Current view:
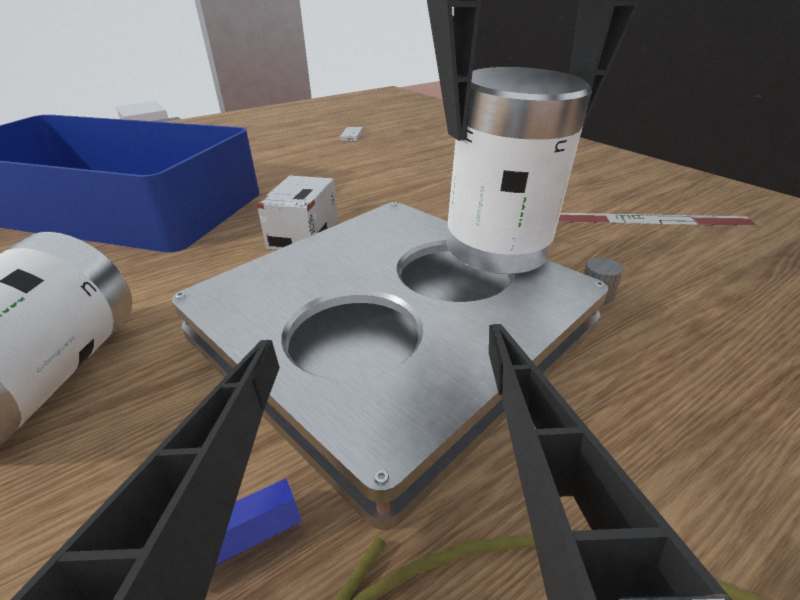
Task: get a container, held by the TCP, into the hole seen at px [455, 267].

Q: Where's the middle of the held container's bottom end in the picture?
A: (496,247)
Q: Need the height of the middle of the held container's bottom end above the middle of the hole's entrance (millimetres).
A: 3
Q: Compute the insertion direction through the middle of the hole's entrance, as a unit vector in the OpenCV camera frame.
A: [0.02, 0.81, 0.58]
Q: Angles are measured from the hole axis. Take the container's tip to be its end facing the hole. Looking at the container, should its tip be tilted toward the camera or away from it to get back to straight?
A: toward
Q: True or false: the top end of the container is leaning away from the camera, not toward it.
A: False
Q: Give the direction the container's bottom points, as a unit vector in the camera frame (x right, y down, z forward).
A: [-0.02, 0.79, 0.61]
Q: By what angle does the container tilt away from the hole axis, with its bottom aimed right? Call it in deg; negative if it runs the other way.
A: -2.7
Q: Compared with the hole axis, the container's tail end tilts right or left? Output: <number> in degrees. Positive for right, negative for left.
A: +2.7
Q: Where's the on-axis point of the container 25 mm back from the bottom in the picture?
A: (503,210)
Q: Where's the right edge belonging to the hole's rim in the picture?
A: (511,272)
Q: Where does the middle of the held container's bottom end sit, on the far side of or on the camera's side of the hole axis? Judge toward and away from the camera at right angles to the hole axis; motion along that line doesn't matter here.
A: far side
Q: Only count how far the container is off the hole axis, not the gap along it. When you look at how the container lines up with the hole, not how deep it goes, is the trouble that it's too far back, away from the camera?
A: Yes
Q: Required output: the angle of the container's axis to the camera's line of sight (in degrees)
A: 60.1
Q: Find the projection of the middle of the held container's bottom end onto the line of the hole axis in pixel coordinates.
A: (455,263)
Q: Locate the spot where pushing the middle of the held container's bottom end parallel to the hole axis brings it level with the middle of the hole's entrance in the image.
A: (496,251)
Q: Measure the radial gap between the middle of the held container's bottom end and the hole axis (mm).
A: 33
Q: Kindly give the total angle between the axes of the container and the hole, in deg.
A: 3.1
